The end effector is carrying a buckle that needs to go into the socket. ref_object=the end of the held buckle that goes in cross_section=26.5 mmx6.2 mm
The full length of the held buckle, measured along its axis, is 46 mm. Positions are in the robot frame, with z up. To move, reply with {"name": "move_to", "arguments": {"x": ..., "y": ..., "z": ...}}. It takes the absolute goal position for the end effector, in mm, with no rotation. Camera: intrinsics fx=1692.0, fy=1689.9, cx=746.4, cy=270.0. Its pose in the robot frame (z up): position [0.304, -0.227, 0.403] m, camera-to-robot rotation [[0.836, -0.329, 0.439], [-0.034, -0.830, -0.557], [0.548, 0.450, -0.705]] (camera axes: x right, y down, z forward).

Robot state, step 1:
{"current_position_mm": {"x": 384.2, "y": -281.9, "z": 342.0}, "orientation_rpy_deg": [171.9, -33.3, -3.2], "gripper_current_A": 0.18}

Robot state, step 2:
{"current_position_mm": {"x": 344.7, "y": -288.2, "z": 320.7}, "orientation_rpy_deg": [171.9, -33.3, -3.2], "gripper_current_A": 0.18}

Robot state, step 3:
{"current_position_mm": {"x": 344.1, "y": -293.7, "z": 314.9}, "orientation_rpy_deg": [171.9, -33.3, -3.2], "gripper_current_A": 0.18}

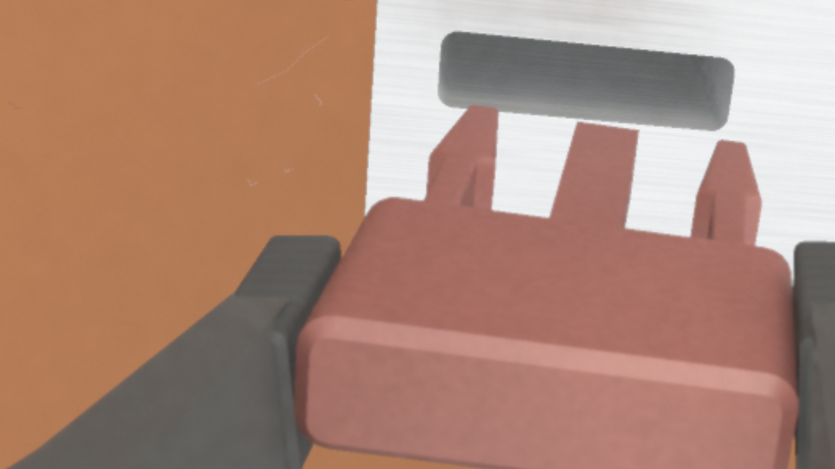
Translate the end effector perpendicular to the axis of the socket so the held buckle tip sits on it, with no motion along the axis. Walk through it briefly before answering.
Now at {"x": 344.1, "y": -293.7, "z": 314.9}
Move by {"x": -0.4, "y": 0.5, "z": -0.2}
x: 344.1 - 0.4 = 343.7
y: -293.7 + 0.5 = -293.2
z: 314.9 - 0.2 = 314.7
Final answer: {"name": "move_to", "arguments": {"x": 343.7, "y": -293.2, "z": 314.7}}
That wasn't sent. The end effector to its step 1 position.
{"name": "move_to", "arguments": {"x": 384.2, "y": -281.9, "z": 342.0}}
